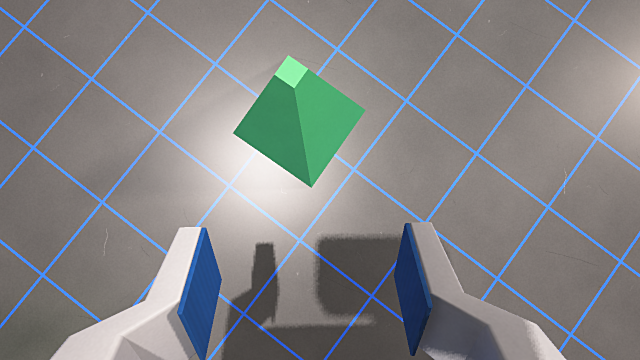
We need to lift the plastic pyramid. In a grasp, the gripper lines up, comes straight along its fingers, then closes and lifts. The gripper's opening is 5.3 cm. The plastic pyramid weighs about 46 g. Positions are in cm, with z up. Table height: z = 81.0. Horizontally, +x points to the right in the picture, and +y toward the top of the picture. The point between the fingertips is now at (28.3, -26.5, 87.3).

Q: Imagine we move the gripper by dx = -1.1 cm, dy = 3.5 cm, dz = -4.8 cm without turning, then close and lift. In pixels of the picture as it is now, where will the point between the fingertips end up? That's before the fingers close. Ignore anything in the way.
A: (283, 155)

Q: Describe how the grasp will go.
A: It slips out as the fingers close.
